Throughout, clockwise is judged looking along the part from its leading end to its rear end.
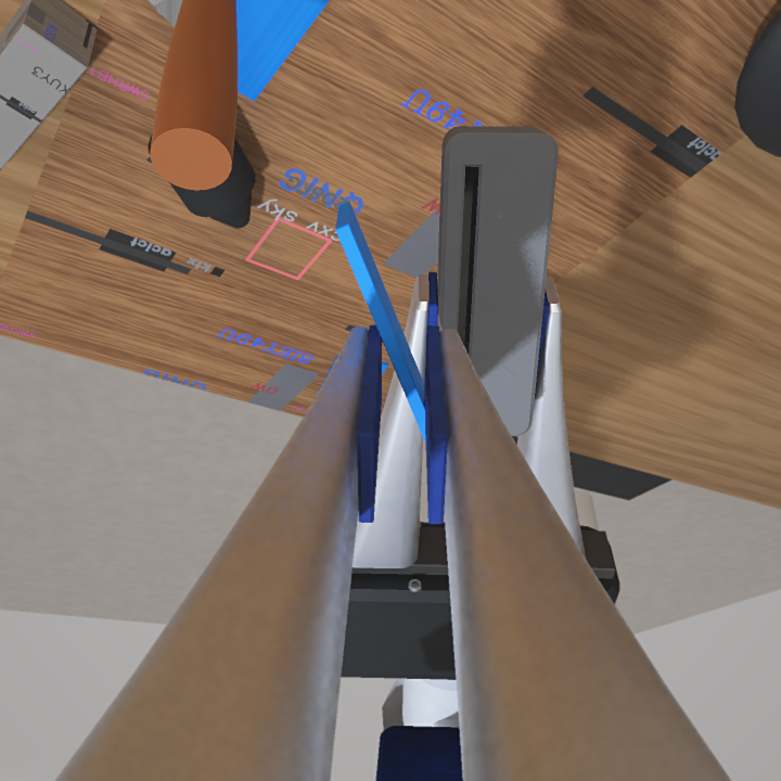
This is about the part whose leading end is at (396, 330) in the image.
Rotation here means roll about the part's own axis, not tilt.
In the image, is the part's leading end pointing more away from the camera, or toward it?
Away

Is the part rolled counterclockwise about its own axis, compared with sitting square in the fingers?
No
